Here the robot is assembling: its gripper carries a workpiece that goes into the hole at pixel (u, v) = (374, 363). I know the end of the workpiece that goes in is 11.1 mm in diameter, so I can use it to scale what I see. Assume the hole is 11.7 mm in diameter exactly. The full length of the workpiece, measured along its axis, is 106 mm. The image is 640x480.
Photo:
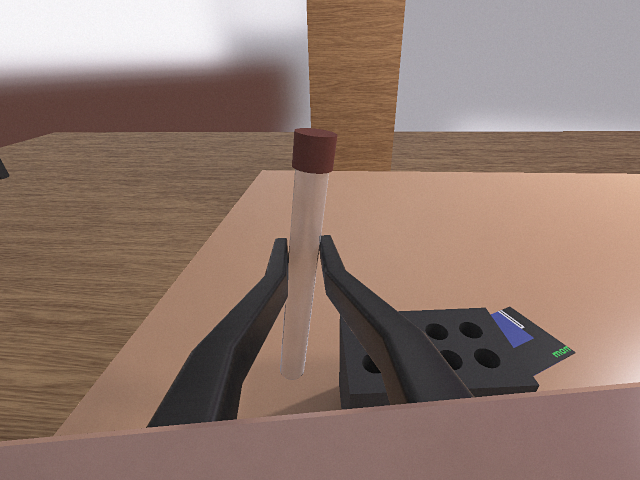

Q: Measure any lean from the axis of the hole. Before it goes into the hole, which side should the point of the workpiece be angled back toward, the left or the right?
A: It should be angled back toward the right.

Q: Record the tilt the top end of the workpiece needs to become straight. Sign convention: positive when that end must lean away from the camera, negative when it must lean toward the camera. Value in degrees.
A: -3°

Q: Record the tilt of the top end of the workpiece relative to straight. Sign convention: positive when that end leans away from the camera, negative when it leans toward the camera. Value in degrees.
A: 3°

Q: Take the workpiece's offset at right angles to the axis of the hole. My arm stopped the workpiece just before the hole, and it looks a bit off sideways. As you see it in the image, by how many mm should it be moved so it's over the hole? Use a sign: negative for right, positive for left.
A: -38.5 mm

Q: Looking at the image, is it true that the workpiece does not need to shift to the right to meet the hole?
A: No

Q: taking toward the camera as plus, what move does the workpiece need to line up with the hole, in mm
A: -6.4 mm
